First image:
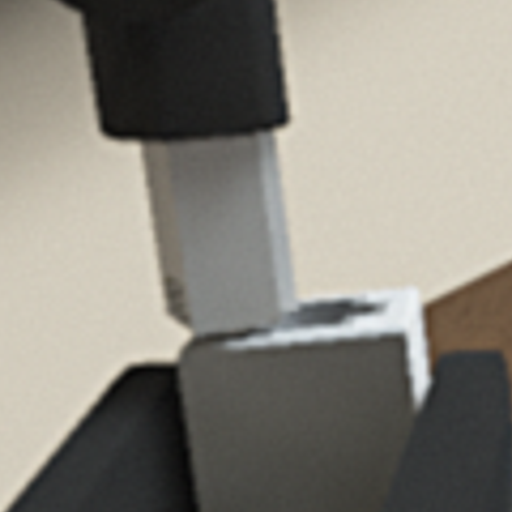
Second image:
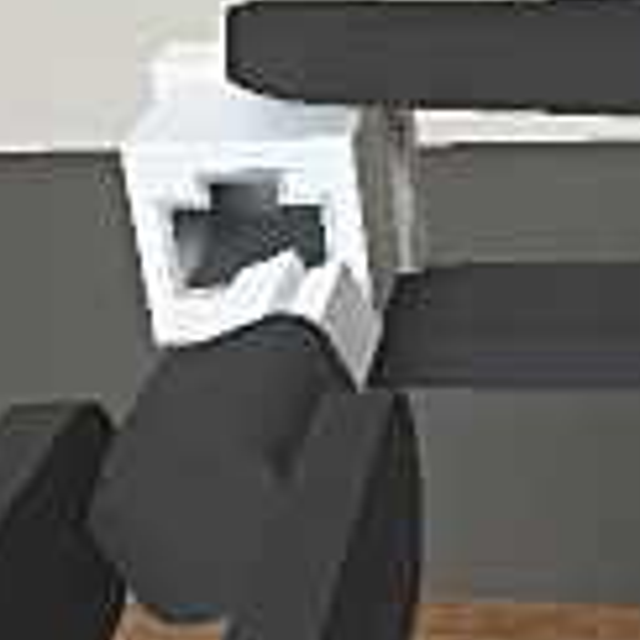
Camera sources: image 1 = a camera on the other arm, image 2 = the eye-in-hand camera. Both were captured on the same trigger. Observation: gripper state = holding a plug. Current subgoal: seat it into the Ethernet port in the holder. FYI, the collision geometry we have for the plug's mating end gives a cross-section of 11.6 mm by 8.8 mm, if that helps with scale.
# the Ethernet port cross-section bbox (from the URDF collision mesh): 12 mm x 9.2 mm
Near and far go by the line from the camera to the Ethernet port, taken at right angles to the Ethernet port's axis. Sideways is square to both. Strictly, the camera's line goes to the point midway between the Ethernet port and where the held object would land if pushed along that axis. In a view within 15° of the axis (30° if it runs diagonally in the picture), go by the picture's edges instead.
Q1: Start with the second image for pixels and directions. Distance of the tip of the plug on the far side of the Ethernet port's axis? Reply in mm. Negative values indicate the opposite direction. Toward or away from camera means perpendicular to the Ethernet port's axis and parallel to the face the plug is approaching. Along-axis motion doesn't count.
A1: +3.6
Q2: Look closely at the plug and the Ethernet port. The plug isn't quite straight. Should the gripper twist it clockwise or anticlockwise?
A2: clockwise
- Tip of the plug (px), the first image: [222, 320]
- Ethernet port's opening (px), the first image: [306, 315]
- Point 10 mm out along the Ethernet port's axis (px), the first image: [290, 195]
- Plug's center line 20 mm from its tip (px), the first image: [186, 68]
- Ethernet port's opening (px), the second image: [251, 246]
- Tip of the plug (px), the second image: [300, 316]
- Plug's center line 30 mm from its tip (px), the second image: [220, 504]
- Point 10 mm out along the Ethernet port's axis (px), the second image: [224, 297]
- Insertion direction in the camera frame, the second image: [-0.07, -0.44, 0.90]
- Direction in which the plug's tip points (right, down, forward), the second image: [-0.07, -0.44, 0.90]
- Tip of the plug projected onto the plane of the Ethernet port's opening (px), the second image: [302, 312]
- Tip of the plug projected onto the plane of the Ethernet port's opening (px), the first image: [224, 330]
